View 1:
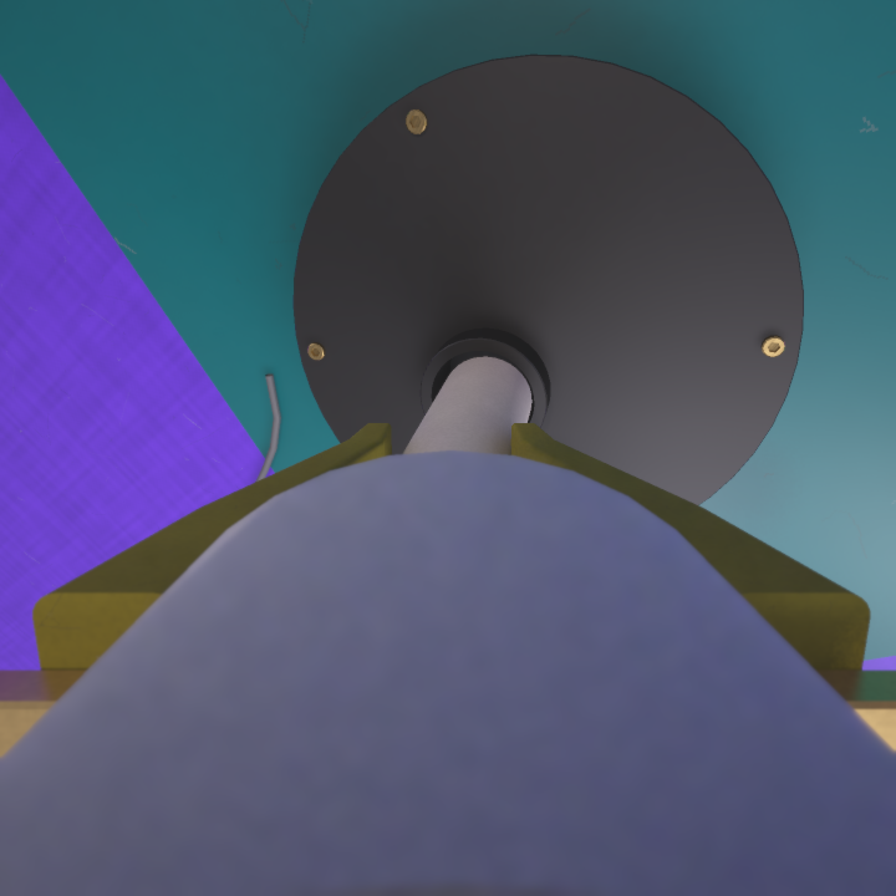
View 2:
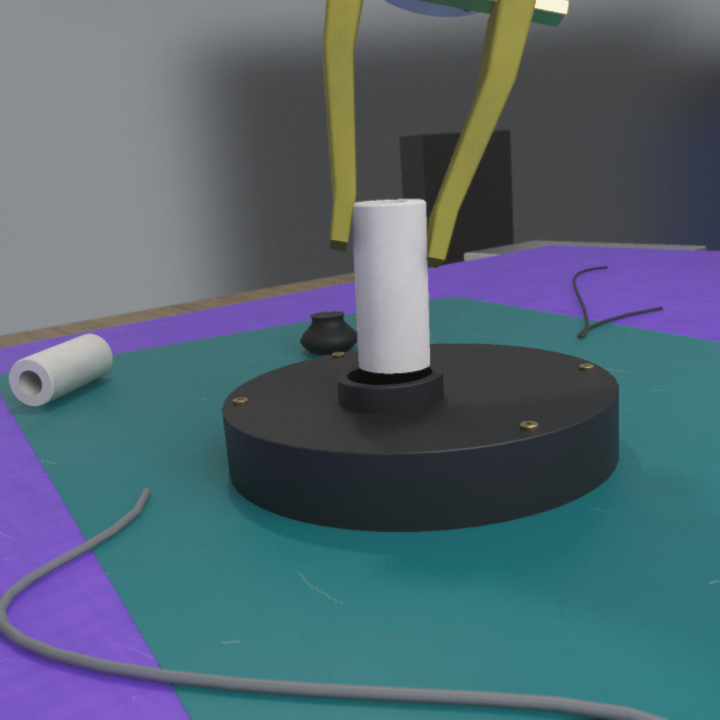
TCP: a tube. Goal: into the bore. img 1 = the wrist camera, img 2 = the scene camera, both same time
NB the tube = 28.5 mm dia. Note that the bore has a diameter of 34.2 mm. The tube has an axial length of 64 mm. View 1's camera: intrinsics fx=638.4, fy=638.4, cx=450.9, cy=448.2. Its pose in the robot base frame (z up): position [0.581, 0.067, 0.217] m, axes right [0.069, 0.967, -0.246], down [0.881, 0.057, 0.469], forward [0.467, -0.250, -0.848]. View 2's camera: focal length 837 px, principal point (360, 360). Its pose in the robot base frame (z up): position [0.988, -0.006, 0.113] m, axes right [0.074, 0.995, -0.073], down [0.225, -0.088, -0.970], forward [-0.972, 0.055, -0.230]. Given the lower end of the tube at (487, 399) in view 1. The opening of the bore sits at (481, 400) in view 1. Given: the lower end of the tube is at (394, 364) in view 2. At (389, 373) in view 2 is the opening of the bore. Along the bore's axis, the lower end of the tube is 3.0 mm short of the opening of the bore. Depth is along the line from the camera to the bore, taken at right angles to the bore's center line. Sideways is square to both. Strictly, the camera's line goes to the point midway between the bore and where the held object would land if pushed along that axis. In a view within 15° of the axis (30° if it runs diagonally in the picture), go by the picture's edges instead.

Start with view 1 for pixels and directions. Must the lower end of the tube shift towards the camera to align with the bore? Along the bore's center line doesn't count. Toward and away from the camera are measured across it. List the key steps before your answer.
View 1: tip at (487, 399), bore at (481, 400)
View 2: tip at (394, 364), bore at (389, 373)
Let g be the gap along the axis, d the offset away from view 1's camera, and s the offset to the right in view 1
s ≈ 1.2 mm
In view 1 it looks -1.3 mm out along the axis: 0.45 g + 0.89 d - 0.01 s = -1.3
In view 2 it looks 3.5 mm out along the axis: 0.97 g - 0.23 d - 0.09 s = 3.5
Solving: g = 3.0 mm, d = -3.0 mm
Answer: no
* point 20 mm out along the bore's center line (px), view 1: (468, 427)
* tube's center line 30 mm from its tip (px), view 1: (468, 442)
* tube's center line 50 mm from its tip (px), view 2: (389, 238)
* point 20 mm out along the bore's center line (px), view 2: (386, 324)
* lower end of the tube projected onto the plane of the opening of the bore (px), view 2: (395, 371)
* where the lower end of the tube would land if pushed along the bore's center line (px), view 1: (488, 395)

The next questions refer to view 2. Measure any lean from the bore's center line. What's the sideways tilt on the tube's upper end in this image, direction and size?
Right, 2°

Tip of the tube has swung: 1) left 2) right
1
